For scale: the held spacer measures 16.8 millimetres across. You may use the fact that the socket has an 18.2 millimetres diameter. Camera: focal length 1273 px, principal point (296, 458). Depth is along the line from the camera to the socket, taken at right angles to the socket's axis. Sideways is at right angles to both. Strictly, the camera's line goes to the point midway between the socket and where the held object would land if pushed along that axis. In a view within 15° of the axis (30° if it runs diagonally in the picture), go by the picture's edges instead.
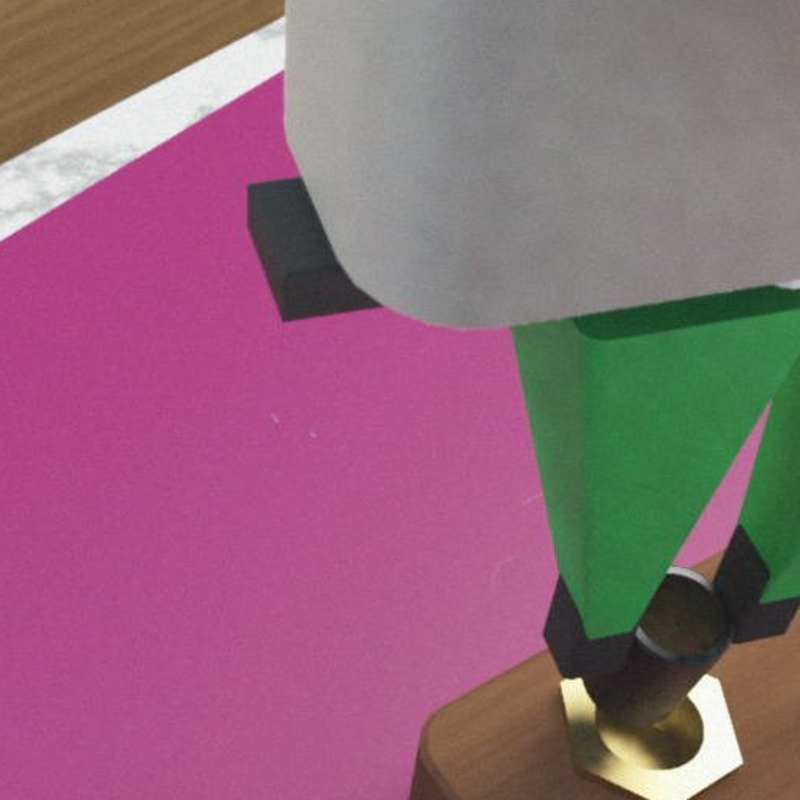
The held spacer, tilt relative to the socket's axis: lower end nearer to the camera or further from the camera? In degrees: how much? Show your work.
Lower end at (631, 677)
20 mm back along its center line: (672, 622)
If it were straight, that would be at (659, 604)
The difference has a component of 10.7 px nearer to the camera
At about 5.22 px/mm, that's 10.7 / 5.22 = 2.0 mm
Its upper end leans asin(2.0 / 20) = 6° that way, so its lower end points further from the camera
Final answer: further, 6°

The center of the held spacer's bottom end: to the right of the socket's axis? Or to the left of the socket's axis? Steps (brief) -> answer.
Lower end at (631, 677), socket at (649, 721)
Gap along the axis ≈ 10.0 mm
Pushed straight in, it lands at (618, 709)
Its miss has a component of 33.5 px to the left
Scale that way ≈ 6.29 px/mm
Offset = 33.5 / 6.29 = 5.3 mm
Final answer: left

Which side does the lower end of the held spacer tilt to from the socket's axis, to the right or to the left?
left
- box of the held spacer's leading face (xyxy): [580, 630, 682, 725]
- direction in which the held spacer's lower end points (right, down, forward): [-0.08, 0.55, 0.83]
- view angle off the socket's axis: 34°
